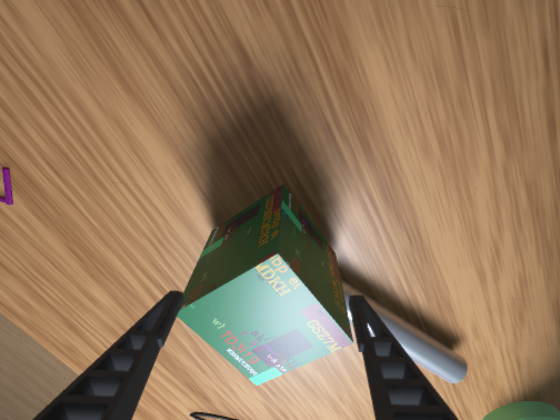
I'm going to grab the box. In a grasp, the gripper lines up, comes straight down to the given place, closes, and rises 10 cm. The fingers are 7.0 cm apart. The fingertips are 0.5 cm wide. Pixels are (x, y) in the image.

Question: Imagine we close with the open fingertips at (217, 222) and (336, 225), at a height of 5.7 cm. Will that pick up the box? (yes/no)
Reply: no
